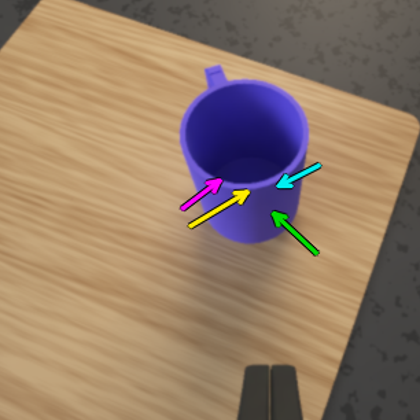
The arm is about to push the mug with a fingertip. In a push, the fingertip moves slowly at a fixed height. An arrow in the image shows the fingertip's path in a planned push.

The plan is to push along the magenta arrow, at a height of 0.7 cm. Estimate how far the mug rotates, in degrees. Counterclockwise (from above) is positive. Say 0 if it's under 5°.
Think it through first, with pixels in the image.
The push goes from (182, 208) to (219, 180).
In the image, it goes mostly right.
The center of mass is at (245, 167). Projected to the push's height, it's at (248, 188).
The push's line passes above the center of mass.
Pushing right, above the center of mass, turns it clockwise.
Answer: -15
